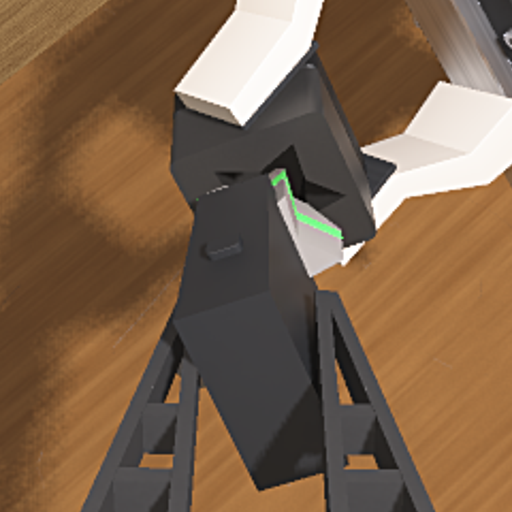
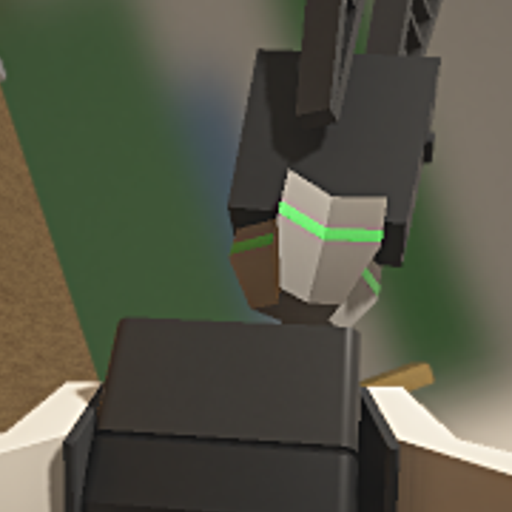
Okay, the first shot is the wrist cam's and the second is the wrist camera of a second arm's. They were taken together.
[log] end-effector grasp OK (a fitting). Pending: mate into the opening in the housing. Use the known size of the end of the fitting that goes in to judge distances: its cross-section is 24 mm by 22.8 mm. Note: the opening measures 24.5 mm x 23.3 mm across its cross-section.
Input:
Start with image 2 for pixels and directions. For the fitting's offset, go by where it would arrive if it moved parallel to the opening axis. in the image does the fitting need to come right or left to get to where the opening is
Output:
left
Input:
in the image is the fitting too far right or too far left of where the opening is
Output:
too far right
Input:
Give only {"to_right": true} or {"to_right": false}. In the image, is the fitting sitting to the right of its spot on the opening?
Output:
{"to_right": true}
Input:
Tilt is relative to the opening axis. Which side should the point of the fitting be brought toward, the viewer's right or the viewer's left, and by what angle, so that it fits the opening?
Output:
The viewer's right, 6.1°
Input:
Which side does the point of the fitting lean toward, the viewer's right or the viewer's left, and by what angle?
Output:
The viewer's left, 6.1°
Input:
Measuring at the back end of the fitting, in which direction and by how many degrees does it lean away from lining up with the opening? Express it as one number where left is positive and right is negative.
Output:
-6.1°
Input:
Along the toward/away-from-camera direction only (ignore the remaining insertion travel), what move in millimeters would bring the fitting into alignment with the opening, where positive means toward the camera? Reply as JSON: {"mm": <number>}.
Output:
{"mm": -1}
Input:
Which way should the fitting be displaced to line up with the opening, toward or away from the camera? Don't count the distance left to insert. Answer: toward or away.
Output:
away
